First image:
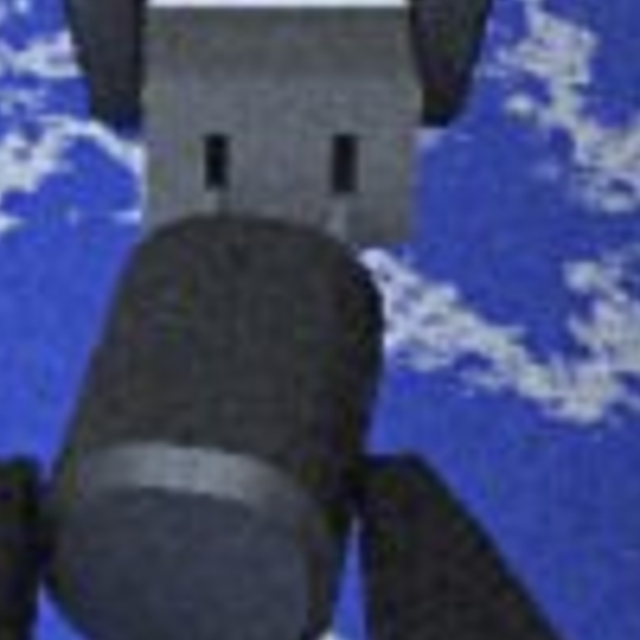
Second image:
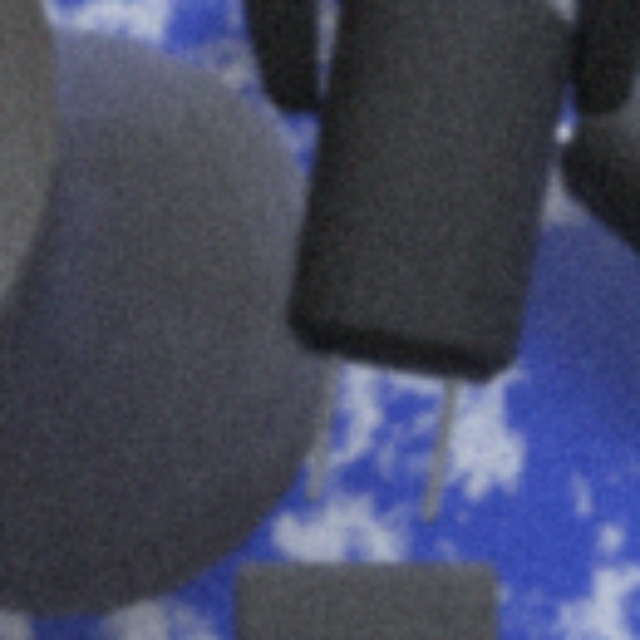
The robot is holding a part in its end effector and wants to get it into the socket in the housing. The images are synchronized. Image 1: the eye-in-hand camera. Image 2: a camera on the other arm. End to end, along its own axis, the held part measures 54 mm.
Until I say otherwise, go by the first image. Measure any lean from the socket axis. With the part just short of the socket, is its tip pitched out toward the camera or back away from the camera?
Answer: Out toward the camera
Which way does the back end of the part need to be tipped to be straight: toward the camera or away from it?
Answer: The back end needs to be tipped toward the camera.
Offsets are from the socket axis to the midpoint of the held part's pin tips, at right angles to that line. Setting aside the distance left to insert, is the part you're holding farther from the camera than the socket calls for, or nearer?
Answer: Farther
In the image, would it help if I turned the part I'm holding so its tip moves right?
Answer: No
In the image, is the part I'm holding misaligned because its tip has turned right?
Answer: Yes
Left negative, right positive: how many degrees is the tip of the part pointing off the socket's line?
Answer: 10°
